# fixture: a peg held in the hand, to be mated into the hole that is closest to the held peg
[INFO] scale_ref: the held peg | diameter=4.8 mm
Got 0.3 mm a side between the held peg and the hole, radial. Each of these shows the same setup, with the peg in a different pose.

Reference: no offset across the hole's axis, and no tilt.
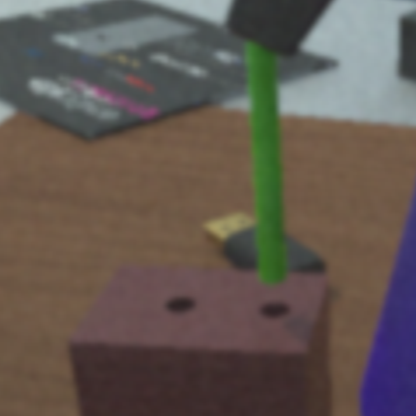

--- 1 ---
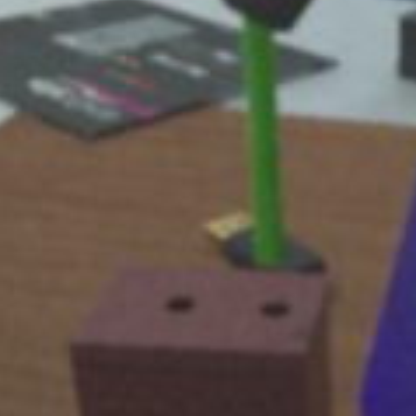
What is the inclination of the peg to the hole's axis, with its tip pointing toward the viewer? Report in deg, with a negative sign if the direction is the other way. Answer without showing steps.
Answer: 0
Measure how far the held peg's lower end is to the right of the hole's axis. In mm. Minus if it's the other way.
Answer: 0
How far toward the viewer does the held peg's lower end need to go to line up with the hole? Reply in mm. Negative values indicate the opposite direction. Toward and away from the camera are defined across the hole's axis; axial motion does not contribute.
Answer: 0
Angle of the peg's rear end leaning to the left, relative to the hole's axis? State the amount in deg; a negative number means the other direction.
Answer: 0
